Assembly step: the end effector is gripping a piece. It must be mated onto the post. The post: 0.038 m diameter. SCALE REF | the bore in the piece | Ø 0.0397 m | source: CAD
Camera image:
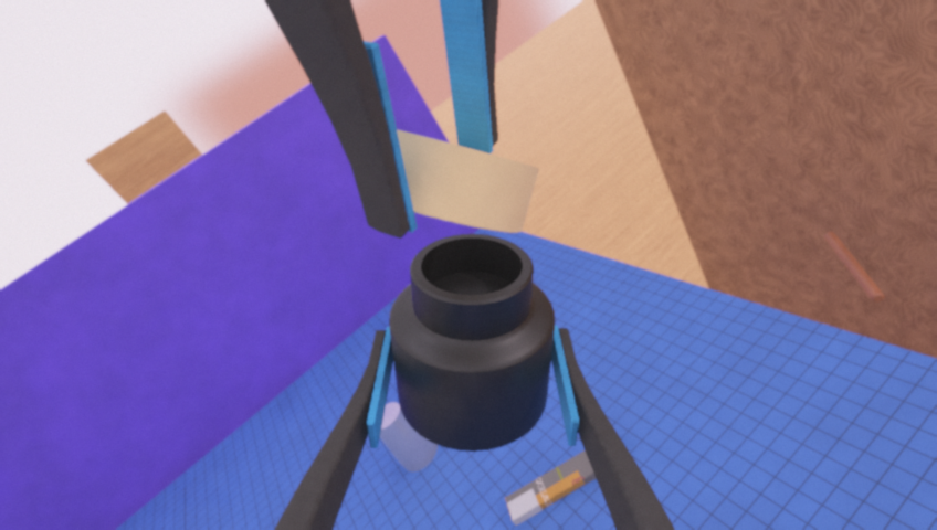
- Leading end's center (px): (442, 210)
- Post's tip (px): (471, 264)
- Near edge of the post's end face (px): (473, 300)
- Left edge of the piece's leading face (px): (362, 189)
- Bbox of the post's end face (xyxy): [412, 233, 531, 300]
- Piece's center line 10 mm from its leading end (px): (451, 173)
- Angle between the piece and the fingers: 37°
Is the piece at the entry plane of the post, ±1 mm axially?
No
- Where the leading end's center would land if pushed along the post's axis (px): (445, 284)
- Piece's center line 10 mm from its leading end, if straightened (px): (441, 175)
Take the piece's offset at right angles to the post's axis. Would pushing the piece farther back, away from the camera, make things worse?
No
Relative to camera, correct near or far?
Far
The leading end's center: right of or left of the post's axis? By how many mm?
7.9 mm left
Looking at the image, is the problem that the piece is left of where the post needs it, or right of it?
It's left of it.
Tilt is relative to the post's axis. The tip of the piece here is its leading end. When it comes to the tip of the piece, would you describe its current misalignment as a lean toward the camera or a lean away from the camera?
Toward
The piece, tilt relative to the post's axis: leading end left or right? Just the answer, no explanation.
Left
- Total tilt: 28°
